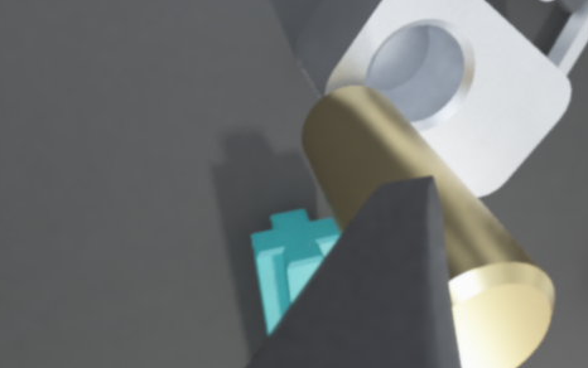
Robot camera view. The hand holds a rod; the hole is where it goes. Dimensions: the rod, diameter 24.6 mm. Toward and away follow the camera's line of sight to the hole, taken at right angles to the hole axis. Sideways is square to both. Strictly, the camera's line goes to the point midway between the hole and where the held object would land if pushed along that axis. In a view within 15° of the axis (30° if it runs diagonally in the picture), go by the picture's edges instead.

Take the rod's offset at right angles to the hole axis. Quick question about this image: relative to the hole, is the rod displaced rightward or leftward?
It's displaced leftward.
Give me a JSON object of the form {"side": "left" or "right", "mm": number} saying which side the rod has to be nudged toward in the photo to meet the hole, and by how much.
{"side": "right", "mm": 21.3}
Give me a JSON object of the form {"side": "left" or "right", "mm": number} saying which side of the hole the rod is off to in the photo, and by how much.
{"side": "left", "mm": 21.3}
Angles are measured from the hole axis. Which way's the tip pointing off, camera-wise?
Away from the camera.
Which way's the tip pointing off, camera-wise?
Away from the camera.
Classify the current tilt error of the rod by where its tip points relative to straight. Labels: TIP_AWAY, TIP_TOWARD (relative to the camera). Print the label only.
TIP_AWAY
